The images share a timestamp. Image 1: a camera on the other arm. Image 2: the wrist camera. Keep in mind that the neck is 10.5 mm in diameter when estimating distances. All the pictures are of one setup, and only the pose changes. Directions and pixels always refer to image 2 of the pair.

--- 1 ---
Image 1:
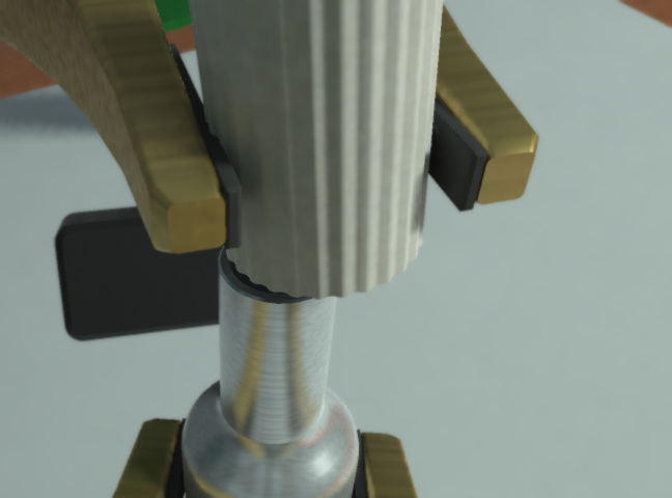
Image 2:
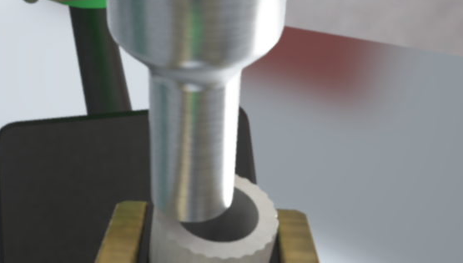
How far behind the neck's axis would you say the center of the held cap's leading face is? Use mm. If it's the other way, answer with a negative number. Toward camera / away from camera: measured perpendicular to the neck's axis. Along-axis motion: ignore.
0.8
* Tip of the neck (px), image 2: [191, 193]

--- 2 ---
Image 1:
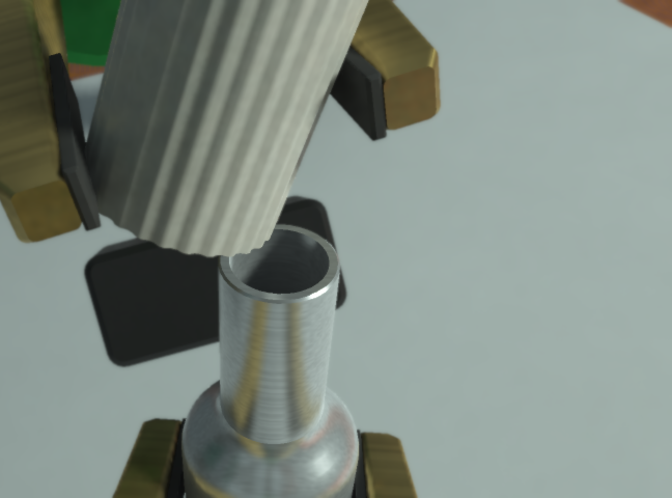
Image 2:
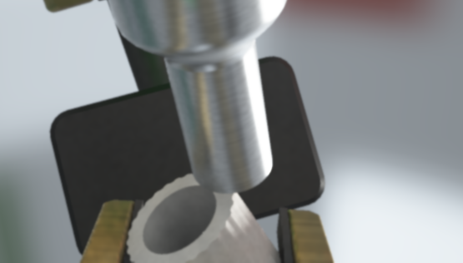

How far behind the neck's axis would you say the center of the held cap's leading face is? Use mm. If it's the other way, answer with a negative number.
-1.6

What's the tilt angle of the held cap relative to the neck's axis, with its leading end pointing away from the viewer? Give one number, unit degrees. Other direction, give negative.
7
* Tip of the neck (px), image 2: [231, 164]

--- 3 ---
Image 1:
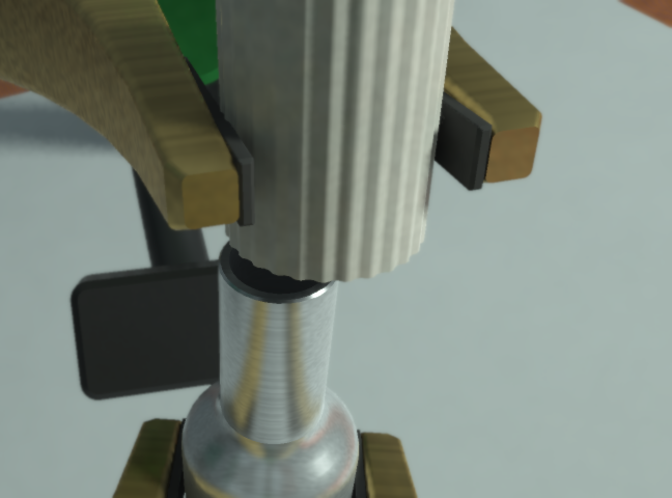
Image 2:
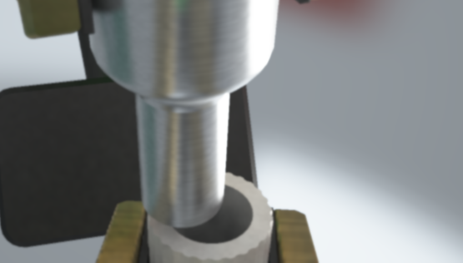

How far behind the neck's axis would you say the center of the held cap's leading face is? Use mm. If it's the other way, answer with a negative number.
0.3

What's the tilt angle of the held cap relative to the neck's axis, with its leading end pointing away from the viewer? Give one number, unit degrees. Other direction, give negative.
7
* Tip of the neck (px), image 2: [182, 195]

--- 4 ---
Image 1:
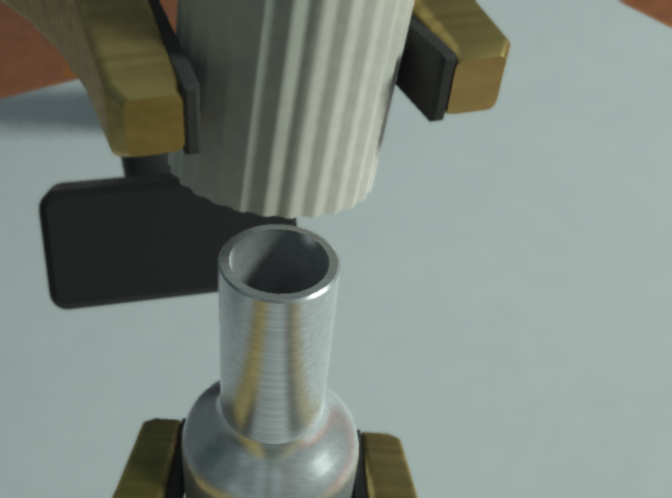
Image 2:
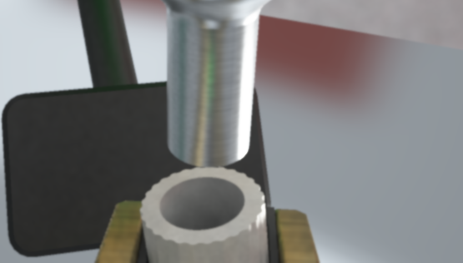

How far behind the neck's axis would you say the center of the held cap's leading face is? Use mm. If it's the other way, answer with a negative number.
-1.9

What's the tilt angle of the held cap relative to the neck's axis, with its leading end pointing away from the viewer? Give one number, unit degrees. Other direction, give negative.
5
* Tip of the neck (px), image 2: [208, 142]

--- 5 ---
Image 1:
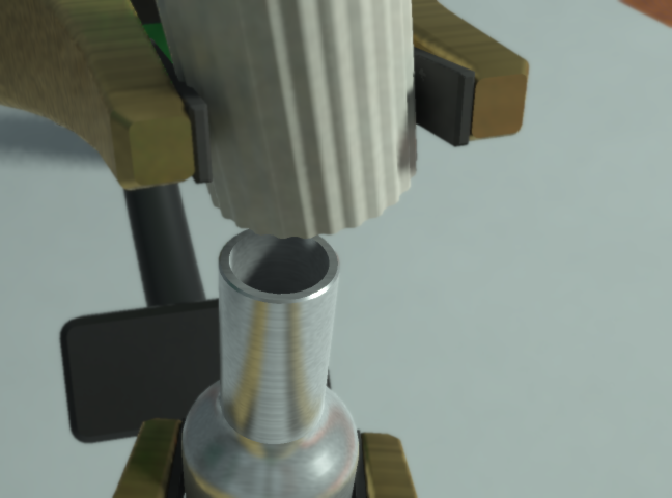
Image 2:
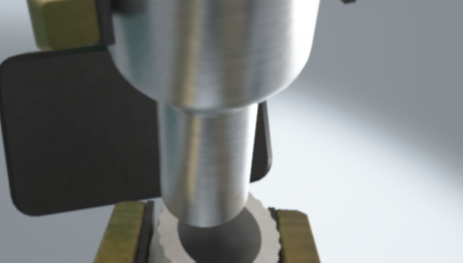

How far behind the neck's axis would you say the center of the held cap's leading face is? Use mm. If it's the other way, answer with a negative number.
-0.1

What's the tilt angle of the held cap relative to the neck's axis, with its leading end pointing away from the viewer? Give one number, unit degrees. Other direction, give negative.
0
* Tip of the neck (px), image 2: [204, 190]

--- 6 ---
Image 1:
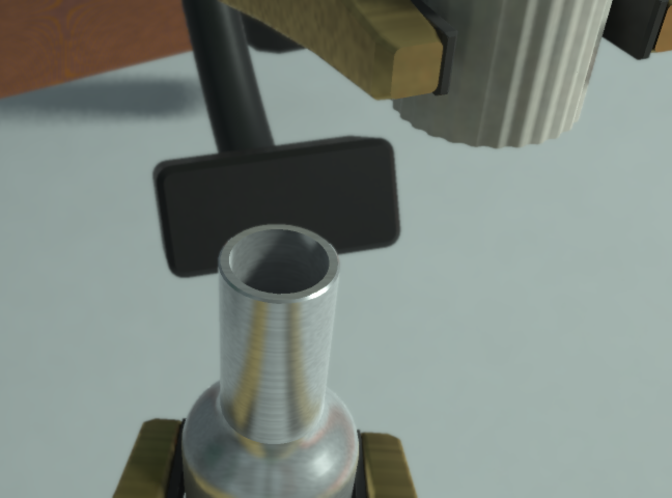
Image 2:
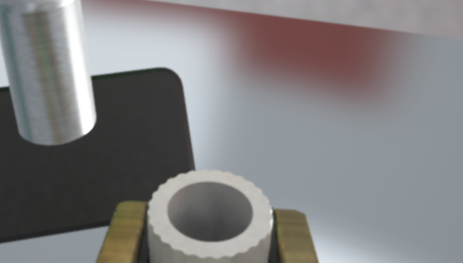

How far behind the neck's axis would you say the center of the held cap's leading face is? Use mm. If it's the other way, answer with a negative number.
-11.0

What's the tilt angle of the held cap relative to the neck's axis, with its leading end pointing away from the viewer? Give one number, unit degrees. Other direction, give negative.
-1
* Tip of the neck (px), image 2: [57, 122]
